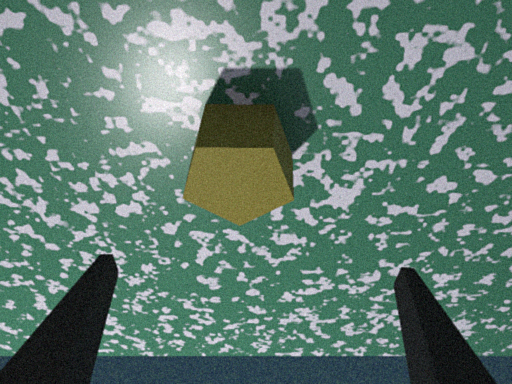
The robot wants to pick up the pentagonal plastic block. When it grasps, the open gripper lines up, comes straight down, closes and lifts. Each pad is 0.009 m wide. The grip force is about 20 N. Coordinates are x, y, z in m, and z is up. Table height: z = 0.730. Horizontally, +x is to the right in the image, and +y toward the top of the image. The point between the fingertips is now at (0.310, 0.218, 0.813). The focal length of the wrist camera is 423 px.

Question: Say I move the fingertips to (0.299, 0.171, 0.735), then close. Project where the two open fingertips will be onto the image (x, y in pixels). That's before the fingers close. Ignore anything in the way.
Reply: (158, 186) and (317, 193)

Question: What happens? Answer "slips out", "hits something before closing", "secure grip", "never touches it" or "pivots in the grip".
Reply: slips out
